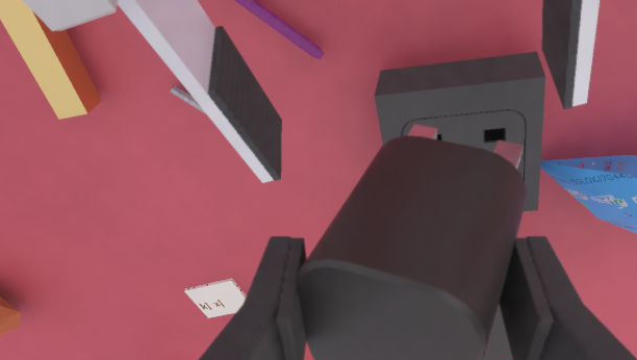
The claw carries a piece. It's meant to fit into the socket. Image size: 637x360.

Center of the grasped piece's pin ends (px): (462, 169)
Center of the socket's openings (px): (464, 161)
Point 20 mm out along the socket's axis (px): (465, 193)
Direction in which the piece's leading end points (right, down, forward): [0.36, -0.67, 0.65]
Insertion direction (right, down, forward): [0.11, -0.67, 0.73]

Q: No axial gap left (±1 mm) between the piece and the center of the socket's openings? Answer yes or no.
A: No
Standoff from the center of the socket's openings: 43.6 mm
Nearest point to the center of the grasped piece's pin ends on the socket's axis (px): (467, 239)
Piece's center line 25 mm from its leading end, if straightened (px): (465, 229)
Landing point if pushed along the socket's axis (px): (460, 97)

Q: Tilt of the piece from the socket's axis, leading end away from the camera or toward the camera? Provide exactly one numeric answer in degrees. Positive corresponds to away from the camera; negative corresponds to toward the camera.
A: -0.9

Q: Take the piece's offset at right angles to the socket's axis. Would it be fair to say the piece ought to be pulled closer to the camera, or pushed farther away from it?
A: pushed

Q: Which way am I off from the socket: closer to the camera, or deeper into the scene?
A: Closer to the camera.

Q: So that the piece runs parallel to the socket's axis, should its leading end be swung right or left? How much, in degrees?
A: Left, 15.5 degrees

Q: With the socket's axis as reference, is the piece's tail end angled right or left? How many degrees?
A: Left, 15.5 degrees

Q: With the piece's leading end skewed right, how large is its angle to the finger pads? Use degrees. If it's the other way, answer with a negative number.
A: 21.3

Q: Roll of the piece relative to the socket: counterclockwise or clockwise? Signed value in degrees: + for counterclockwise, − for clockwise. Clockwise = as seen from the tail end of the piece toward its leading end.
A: -9.5

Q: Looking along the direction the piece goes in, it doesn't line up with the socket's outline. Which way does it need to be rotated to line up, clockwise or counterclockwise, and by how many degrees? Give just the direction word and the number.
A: counterclockwise 9.5
